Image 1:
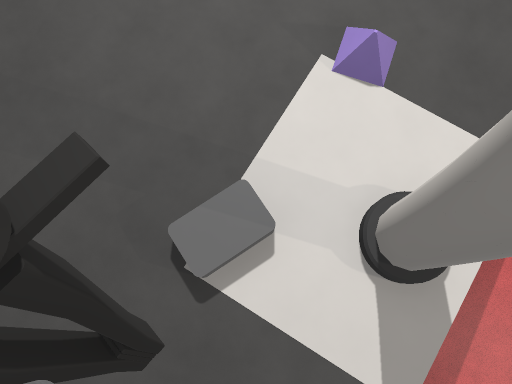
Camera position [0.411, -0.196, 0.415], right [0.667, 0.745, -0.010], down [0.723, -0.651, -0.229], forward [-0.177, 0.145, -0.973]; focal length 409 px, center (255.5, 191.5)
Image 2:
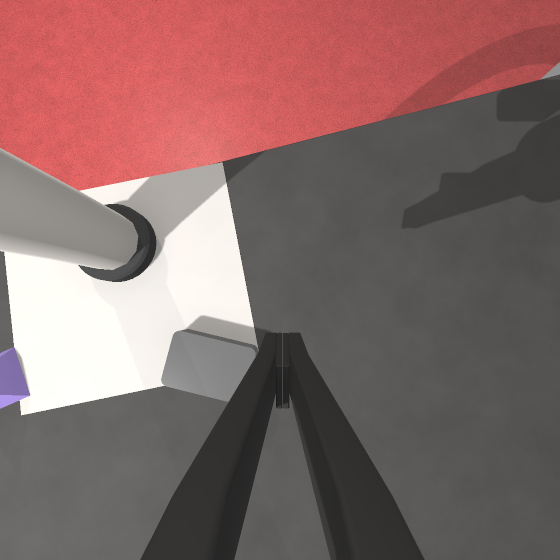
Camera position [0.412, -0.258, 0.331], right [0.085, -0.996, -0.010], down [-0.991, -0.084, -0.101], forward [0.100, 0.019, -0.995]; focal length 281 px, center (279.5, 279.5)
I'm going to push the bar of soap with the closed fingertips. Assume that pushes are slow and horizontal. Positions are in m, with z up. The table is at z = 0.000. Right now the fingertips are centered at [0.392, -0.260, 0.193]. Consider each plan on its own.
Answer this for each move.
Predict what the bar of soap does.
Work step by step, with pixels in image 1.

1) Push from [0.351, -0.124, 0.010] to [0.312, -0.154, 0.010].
Center of mass: [222, 228]
Path: [273, 195] to [225, 186]
Looking along the push, its line passes 0.043 m right of the center of mass.
Pushing on the right turns it counterclockwise.
Answer: It slides, and turns counterclockwise by about 35° (seen from above).

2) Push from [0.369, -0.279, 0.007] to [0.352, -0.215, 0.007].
Center of mass: [222, 228]
Path: [166, 314] to [205, 256]
The line of the push goes through the center of mass.
That leaves almost no lever to turn it.
Answer: It slides along with almost no turn.

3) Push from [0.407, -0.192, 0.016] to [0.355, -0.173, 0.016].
Center of mass: [222, 228]
Path: [260, 282] to [239, 229]
Looking along the push, its line passes 0.015 m right of the center of mass.
Pushing on the right turns it counterclockwise.
Answer: It slides, and turns counterclockwise by about 20° (seen from above).

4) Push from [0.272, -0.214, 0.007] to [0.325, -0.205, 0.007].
Center of mass: [222, 228]
Path: [155, 197] to [196, 228]
Looking along the push, its line passes 0.016 m right of the center of mass.
Pushing on the right turns it counterclockwise.
Answer: It slides, and turns counterclockwise by about 15° (seen from above).

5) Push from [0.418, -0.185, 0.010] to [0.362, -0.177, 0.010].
Center of mass: [222, 228]
Path: [273, 286] to [240, 237]
Looking along the push, its line passes 0.010 m right of the center of mass.
Pushing on the right turns it counterclockwise.
Answer: It slides, and turns counterclockwise by about 15° (seen from above).

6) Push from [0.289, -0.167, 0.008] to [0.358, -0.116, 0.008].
Center of mass: [222, 228]
Path: [201, 179] to [283, 194]
Looking along the push, its line passes 0.047 m left of the center of mass.
Pushing on the left turns it clockwise.
Answer: It slides, and turns clockwise by about 25° (seen from above).

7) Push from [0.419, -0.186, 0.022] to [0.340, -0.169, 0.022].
Center of mass: [222, 228]
Path: [274, 287] to [231, 214]
Looking along the push, its line passes 0.014 m right of the center of mass.
Pushing on the right turns it counterclockwise.
Answer: It slides, and turns counterclockwise by about 30° (seen from above).

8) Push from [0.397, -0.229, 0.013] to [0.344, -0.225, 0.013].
Center of mass: [222, 228]
Path: [224, 301] to [191, 256]
Looking along the push, its line passes 0.040 m left of the center of mass.
Pushing on the left turns it clockwise.
Answer: It slides, and turns clockwise by about 30° (seen from above).
